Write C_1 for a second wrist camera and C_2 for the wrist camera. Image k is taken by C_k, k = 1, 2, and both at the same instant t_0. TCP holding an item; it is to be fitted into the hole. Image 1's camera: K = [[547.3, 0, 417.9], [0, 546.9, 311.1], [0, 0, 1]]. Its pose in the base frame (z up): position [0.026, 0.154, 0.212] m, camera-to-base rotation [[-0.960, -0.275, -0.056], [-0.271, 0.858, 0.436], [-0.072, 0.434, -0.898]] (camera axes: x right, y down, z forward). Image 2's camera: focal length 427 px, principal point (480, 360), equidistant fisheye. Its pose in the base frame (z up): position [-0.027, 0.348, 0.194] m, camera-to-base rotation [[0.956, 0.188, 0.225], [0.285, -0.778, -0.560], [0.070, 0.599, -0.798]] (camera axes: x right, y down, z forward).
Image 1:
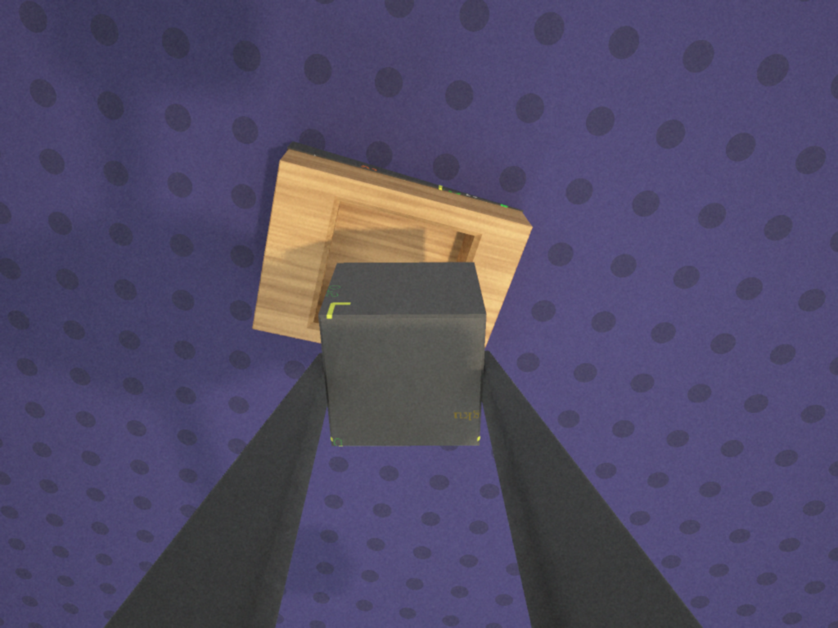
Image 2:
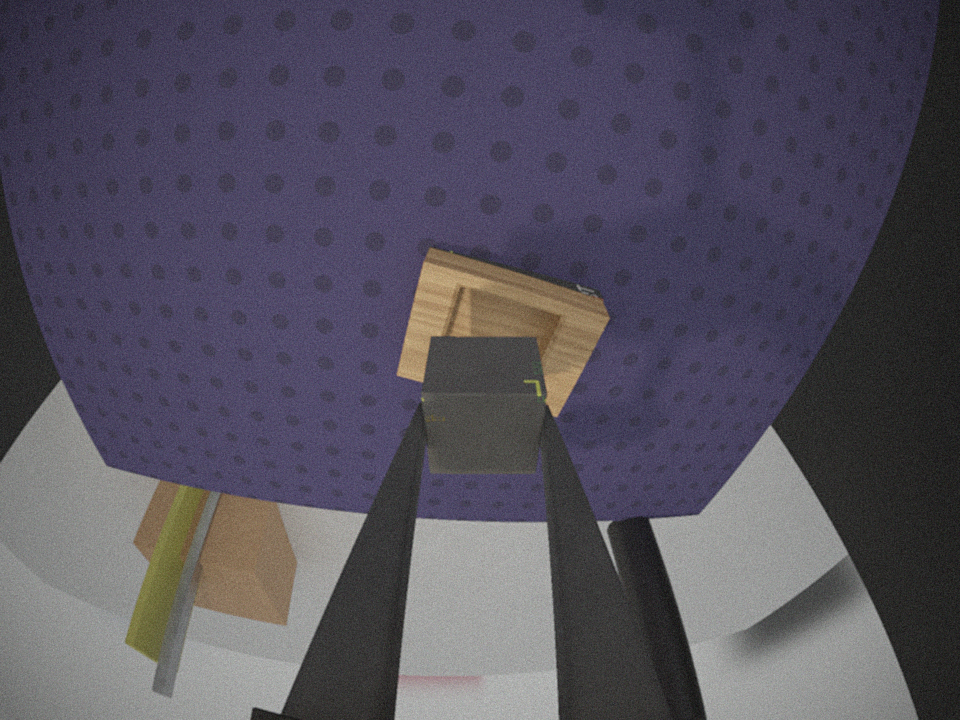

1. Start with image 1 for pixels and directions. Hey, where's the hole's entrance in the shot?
(391, 282)
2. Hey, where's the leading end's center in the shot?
(406, 321)
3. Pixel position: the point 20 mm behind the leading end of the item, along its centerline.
(405, 353)
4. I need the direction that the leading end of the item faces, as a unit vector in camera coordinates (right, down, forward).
[0.00, -0.45, 0.89]
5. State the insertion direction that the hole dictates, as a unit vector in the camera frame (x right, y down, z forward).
[-0.05, -0.46, 0.88]
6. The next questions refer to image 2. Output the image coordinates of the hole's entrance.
(495, 346)
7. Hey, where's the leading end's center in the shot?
(483, 377)
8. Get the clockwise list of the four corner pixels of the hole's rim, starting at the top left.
(459, 287), (562, 318), (525, 396), (434, 371)
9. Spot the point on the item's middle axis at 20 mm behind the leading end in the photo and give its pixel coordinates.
(483, 407)
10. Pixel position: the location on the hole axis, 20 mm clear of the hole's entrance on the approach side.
(494, 370)
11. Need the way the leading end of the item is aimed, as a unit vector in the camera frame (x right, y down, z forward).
[0.00, -0.58, 0.81]
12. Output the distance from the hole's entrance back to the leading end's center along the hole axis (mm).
27.9
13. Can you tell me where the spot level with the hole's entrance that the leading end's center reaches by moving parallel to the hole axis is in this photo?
(485, 342)
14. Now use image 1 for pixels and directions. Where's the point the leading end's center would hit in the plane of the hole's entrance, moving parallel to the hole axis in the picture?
(404, 286)
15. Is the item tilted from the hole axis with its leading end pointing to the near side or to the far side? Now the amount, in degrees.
1 deg to the far side
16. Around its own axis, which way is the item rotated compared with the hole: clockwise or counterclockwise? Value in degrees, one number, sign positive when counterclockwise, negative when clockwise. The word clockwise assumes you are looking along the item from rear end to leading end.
16
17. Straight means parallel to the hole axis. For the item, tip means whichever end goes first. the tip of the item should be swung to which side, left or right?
left
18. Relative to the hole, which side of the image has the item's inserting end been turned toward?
Right
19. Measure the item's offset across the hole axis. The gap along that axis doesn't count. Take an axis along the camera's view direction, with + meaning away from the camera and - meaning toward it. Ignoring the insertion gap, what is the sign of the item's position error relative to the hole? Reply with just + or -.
+
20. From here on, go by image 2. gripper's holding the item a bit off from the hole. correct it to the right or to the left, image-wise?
to the right
